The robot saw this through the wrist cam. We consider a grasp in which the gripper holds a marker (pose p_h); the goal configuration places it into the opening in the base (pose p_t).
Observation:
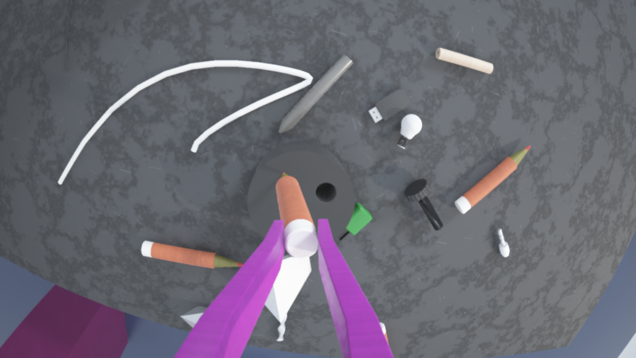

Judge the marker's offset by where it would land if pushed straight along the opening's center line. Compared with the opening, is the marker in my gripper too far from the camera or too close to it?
It's too close to the camera.

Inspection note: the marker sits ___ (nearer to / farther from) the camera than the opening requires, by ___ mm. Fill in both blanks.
Nearer to, 23.3 mm

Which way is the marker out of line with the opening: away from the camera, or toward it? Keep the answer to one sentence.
It is out of line toward the camera.

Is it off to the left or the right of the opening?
left

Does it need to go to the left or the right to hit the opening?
right

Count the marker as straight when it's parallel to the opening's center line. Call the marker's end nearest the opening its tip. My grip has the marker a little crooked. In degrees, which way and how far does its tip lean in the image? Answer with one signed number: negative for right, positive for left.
6°

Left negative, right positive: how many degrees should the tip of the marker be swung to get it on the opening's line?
6°
